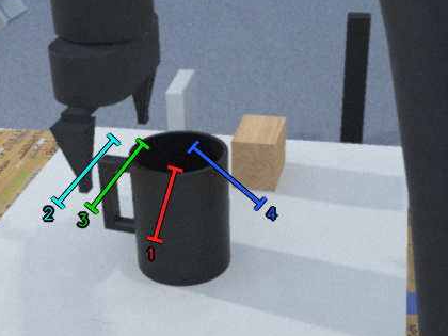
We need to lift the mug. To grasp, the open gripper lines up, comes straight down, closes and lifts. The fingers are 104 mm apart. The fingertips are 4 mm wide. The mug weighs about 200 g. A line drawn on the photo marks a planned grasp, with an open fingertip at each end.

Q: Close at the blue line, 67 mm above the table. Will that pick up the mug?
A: No.
